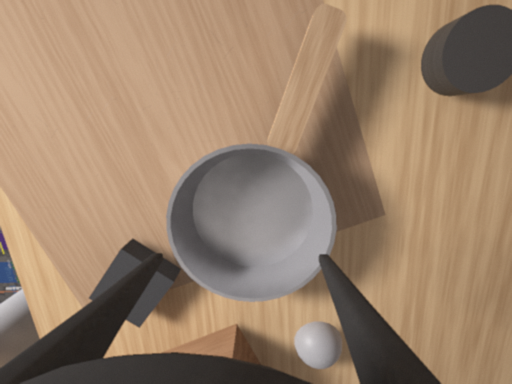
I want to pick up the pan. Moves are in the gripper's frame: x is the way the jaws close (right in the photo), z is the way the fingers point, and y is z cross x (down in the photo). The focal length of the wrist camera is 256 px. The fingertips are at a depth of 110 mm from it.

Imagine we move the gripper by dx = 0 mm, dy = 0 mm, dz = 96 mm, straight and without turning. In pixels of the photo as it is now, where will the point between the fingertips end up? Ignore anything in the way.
(250, 195)

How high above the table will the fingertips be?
34 mm

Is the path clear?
Yes.
